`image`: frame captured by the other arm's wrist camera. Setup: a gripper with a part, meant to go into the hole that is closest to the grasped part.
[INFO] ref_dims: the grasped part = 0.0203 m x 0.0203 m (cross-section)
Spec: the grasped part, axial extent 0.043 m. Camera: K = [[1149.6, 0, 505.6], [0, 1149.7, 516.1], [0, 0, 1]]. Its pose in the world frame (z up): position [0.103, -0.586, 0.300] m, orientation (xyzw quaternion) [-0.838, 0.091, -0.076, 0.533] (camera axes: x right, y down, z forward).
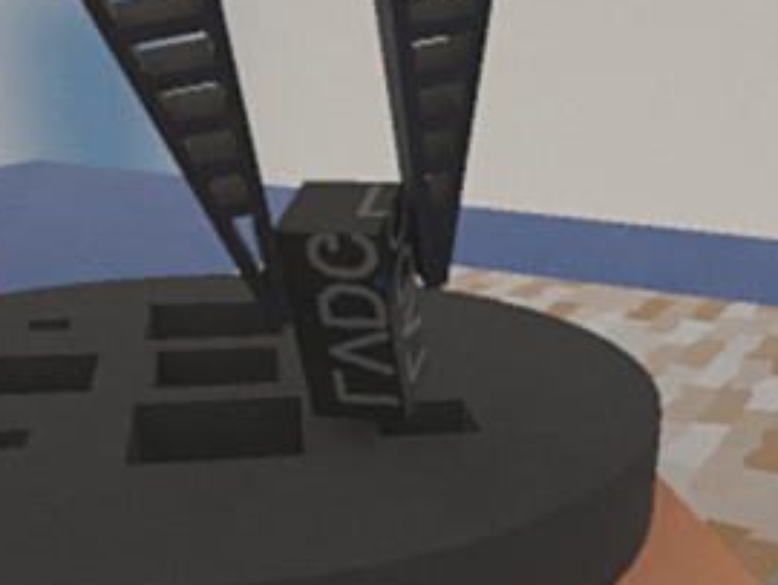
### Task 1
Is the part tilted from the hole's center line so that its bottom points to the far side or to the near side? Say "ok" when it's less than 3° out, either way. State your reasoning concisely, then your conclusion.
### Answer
If it were straight, the part would be seen about 71° from end-on
It's seen about 54° from end-on
Its tail end leans 71 - 54 = 17° to the near side, so its bottom points to the far side
So: Far side
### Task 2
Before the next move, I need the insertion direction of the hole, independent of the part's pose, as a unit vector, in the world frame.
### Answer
[0.00, 0.00, -1.00]
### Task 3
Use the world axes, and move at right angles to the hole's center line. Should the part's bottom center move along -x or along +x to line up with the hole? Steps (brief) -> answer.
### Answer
Move right ≈ 10.9 mm, along [0.99, -0.15, 0.00]
Move to the far side ≈ -0.4 mm, along [0.15, 0.99, 0.00]
x: 10.9 × 0.99 + -0.4 × 0.15 = 10.7 mm
So: +x
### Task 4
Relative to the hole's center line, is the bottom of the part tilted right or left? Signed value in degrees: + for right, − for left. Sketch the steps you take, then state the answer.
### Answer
Bottom at x=372, y=390
30 mm back along its center line: x=350, y=267
If it were straight, that would be at x=369, y=250
The difference has a component of 18.8 px left
At about 5.02 px/mm, that's 18.8 / 5.02 = 3.7 mm
Its tail end leans asin(3.7 / 30) = 7° that way, so its bottom points right
So: 7
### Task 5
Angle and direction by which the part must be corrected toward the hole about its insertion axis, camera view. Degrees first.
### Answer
24° counterclockwise
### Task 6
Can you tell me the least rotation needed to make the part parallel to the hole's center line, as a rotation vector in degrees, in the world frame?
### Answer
[-16, 10, 0]
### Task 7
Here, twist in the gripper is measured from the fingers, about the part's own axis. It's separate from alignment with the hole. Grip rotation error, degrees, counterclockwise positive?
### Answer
-29°
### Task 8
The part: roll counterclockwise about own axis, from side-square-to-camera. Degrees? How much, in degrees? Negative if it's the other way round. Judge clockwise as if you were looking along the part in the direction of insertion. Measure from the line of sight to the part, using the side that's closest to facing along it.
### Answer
-21
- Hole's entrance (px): x=423, y=417
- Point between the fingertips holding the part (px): x=355, y=294
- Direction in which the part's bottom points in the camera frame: [0.07, 0.73, 0.68]
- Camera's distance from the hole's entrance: 25.2 cm
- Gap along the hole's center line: 6.0 mm
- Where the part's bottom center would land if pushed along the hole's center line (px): x=373, y=416
